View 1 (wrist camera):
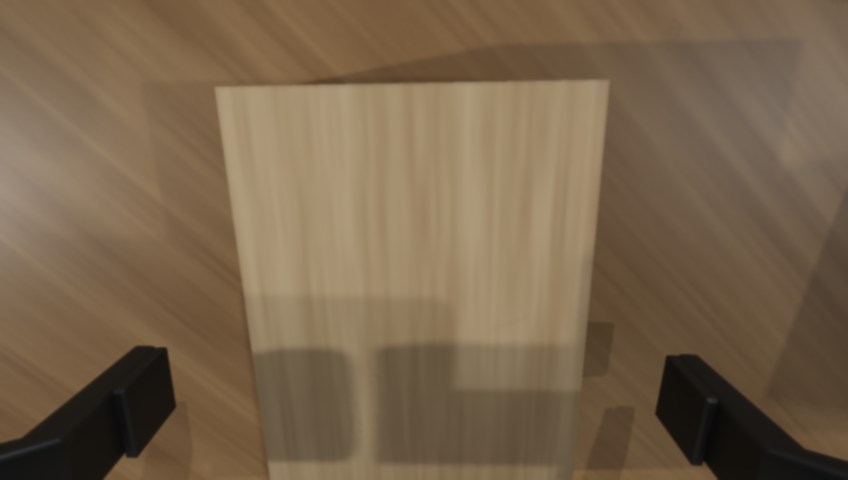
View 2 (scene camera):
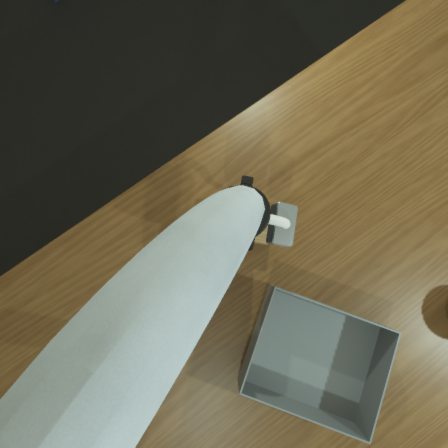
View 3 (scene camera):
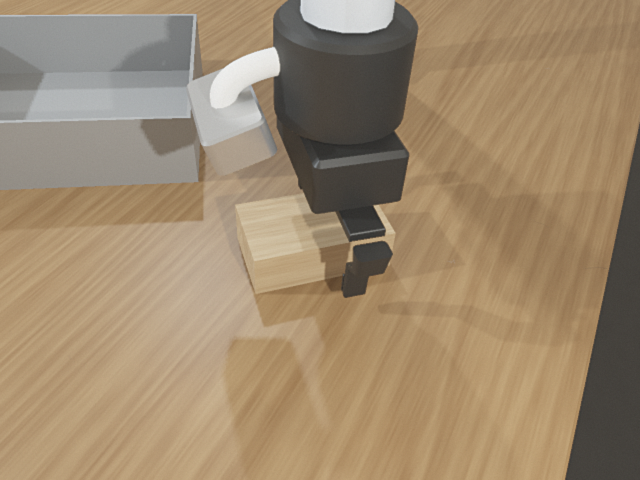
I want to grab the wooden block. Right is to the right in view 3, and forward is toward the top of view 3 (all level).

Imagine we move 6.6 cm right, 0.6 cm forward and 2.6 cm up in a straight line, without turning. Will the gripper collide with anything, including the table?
No.
